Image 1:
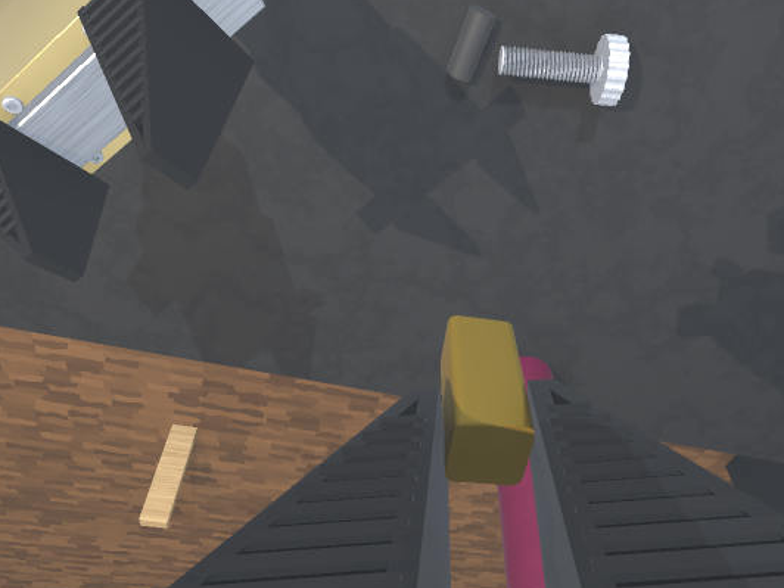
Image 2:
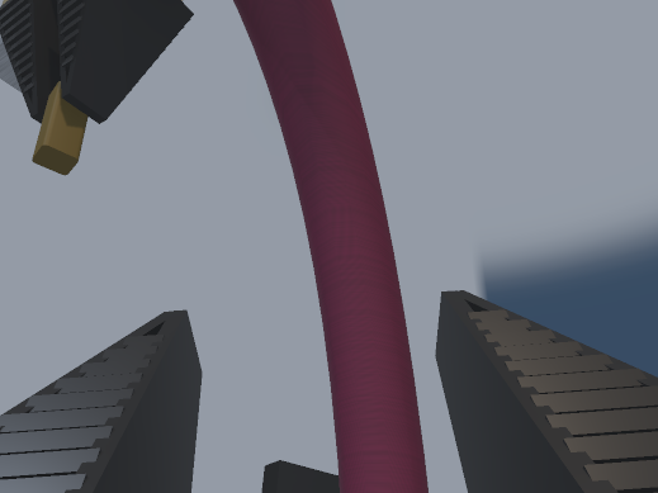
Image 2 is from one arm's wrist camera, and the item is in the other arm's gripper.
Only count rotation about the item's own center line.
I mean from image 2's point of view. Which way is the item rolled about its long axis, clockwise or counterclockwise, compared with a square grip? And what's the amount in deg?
14 deg counterclockwise
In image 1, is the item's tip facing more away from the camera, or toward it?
away
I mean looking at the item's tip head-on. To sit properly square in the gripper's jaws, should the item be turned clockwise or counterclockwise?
clockwise
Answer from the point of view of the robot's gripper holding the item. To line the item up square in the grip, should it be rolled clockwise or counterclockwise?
counterclockwise
